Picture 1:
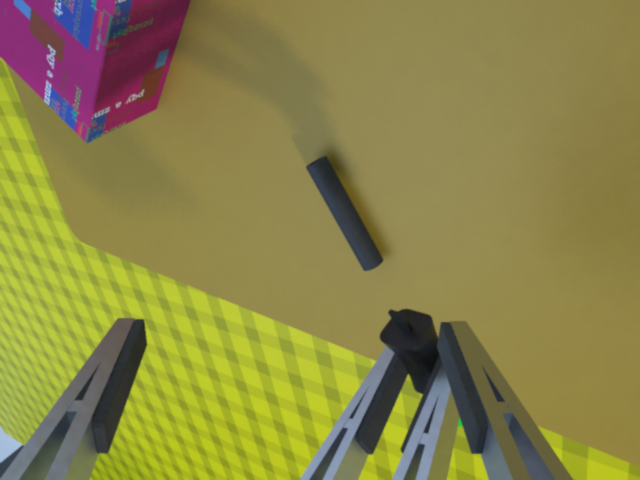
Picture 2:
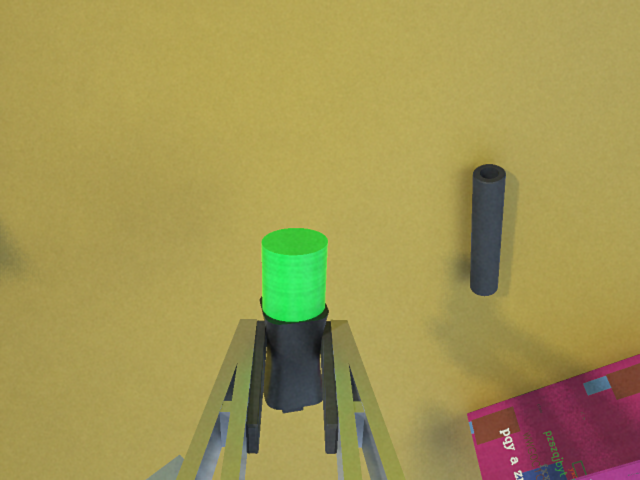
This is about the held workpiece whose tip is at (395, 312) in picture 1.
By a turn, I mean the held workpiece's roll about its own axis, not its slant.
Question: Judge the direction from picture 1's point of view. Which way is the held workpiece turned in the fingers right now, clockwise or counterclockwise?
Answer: Clockwise
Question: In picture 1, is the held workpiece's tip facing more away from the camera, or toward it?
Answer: Toward
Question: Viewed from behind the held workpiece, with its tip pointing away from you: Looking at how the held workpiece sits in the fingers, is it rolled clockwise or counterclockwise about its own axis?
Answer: Counterclockwise
